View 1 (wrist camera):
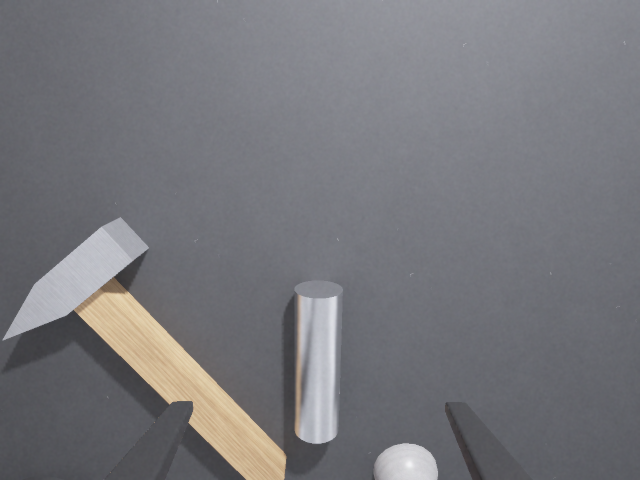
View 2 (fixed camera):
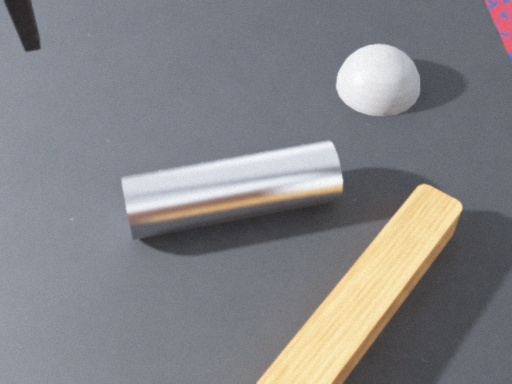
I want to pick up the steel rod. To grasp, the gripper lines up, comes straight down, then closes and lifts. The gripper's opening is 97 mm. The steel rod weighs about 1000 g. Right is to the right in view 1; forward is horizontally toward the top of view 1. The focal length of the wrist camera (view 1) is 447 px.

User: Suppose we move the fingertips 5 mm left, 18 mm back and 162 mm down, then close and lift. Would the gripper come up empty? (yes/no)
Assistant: yes
